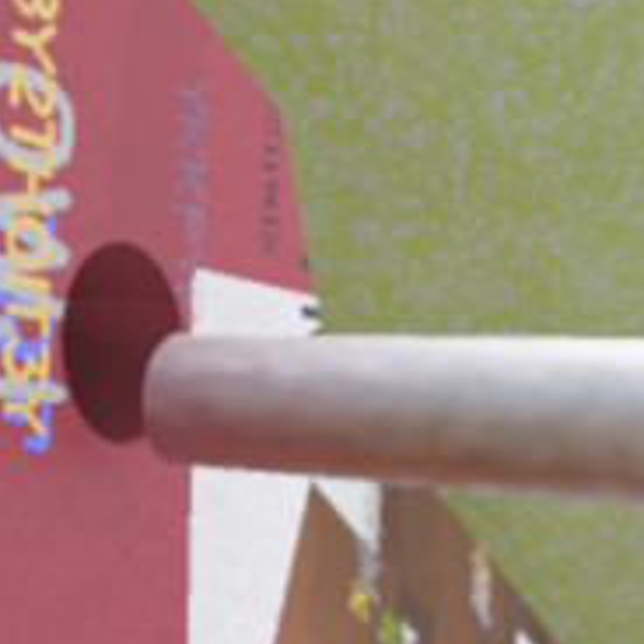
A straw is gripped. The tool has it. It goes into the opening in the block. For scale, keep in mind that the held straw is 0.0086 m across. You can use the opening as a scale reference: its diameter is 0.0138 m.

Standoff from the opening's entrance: 4.1 mm
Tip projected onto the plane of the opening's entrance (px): [127, 401]
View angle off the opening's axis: 53°
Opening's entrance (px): [125, 343]

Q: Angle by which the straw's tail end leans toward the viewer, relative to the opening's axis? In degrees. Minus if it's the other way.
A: -3

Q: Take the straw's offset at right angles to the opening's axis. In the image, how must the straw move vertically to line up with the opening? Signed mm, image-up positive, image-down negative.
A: +3.9 mm

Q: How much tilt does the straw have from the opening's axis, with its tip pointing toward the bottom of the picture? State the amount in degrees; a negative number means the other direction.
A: -4

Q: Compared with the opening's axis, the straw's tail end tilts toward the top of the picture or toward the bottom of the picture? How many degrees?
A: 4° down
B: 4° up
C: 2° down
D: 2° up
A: A
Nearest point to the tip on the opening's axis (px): [176, 340]
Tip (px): [179, 400]
